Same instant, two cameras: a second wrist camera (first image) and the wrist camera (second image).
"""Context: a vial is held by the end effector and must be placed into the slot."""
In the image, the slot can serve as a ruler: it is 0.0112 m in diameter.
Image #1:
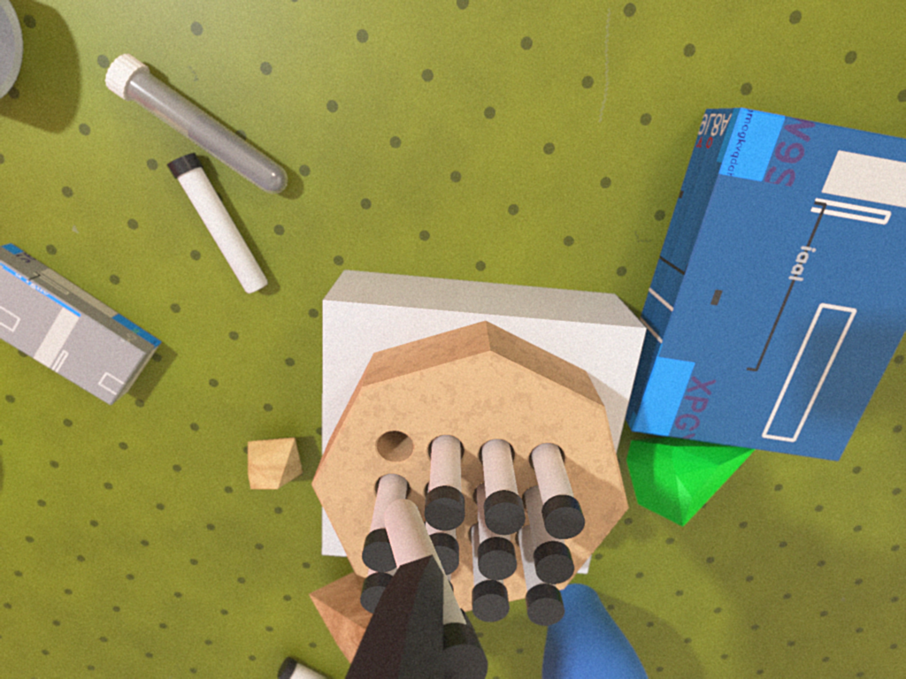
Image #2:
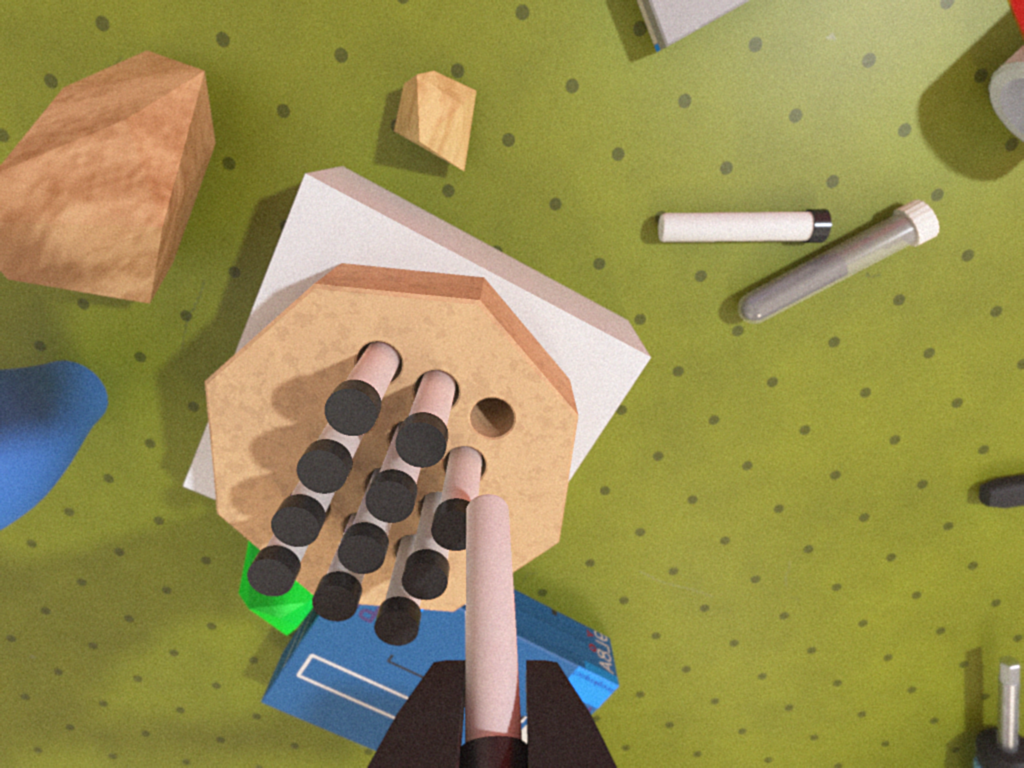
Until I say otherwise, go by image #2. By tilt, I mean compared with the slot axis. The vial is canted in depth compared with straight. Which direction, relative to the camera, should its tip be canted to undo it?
Away from the camera
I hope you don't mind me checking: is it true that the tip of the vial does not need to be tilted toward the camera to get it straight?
Yes
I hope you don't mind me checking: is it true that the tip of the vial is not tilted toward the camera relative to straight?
No
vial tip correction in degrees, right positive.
4.2
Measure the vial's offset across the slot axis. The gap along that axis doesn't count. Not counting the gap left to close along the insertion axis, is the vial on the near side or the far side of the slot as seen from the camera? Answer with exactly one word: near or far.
far
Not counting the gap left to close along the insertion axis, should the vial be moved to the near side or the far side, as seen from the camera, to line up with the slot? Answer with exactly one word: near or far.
near
